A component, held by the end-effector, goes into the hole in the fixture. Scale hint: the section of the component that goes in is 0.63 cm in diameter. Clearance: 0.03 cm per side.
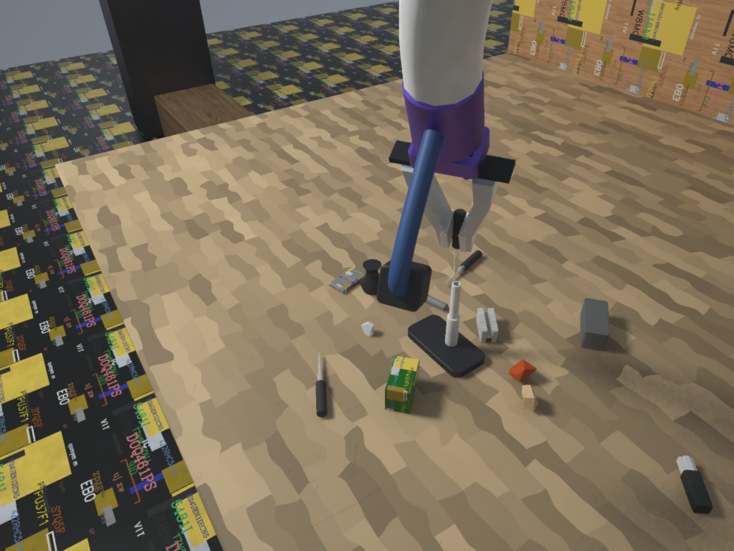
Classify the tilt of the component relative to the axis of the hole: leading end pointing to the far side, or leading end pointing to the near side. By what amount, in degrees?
Far side, 4 deg
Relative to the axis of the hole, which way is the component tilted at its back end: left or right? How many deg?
0 deg
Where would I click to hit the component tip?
(454, 279)
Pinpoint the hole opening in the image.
(456, 283)
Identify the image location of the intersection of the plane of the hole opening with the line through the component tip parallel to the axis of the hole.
(454, 284)
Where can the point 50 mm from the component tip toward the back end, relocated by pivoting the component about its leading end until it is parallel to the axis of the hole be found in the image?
(458, 238)
